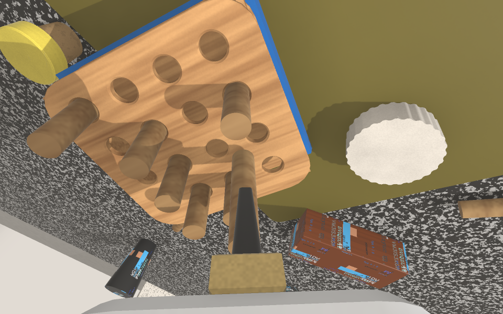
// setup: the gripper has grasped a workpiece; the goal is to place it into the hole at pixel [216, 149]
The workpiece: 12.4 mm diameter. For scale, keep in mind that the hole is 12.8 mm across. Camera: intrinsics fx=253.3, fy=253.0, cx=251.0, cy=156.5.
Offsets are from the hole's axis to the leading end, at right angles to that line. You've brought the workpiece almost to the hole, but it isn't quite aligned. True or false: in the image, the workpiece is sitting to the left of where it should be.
False
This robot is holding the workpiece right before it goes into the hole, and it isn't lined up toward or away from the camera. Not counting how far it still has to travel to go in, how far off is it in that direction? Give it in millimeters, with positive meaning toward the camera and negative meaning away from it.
-1.2 mm
